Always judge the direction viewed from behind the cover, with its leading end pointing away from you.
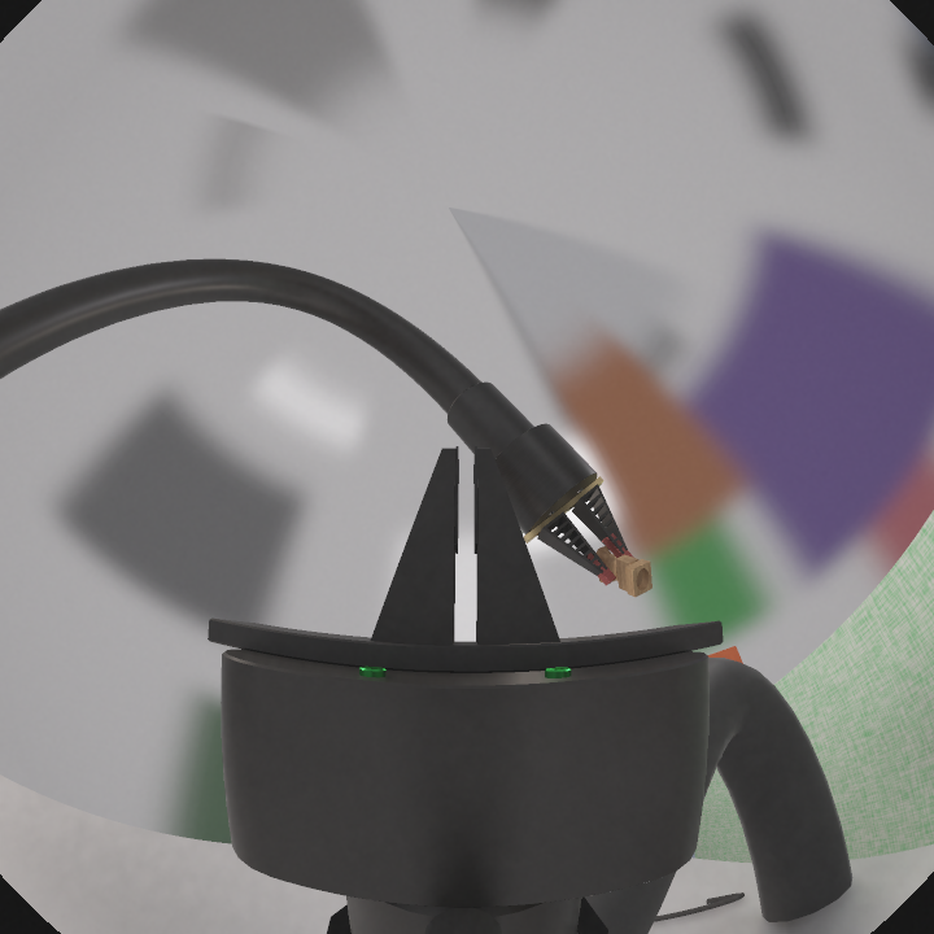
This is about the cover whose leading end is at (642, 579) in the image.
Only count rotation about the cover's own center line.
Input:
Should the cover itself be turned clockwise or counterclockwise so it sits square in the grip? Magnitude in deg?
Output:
Clockwise, 19°
